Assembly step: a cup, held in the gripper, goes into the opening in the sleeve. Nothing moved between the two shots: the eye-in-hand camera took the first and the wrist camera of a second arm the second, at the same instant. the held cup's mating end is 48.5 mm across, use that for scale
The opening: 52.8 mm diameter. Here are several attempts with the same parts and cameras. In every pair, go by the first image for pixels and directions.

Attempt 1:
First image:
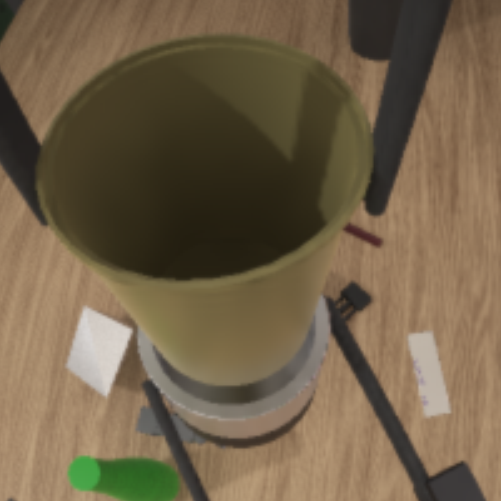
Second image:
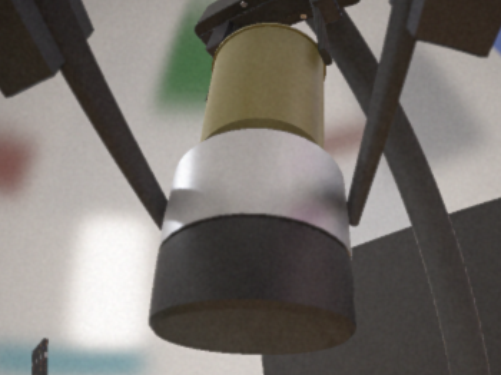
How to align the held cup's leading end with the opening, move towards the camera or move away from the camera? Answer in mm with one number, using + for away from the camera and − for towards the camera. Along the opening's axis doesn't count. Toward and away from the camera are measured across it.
0.0
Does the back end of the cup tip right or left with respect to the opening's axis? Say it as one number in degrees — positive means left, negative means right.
0
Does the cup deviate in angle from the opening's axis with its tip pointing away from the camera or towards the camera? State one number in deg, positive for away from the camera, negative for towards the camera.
0
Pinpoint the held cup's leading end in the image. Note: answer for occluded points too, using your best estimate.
(229, 307)

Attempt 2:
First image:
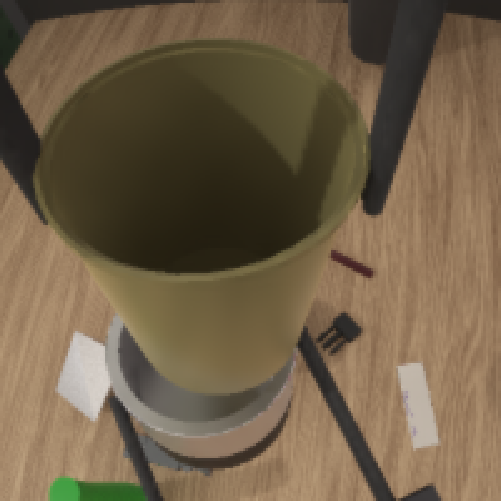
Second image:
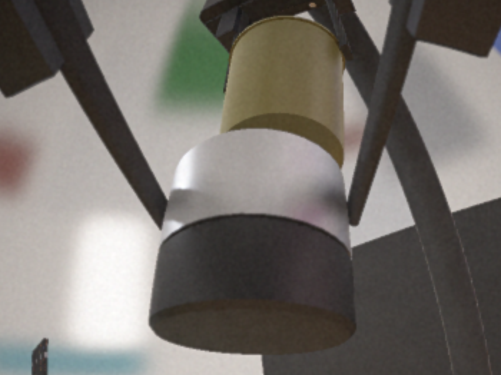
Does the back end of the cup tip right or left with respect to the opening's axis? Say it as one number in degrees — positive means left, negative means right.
-2
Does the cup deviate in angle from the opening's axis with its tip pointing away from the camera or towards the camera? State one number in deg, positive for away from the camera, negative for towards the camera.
1
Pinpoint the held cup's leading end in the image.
(219, 316)

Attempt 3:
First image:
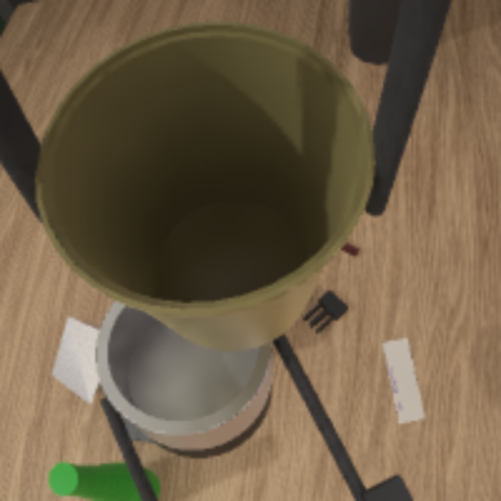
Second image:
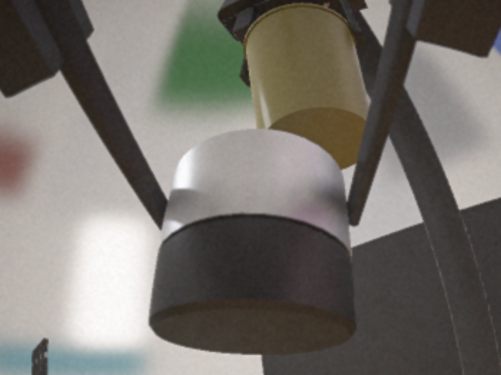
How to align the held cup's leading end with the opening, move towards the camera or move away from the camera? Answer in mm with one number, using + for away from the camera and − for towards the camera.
-7.1
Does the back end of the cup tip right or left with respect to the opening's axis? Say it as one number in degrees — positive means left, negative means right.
3
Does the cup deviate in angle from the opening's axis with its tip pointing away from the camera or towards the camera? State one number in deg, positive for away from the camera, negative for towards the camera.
10
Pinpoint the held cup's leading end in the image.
(232, 271)
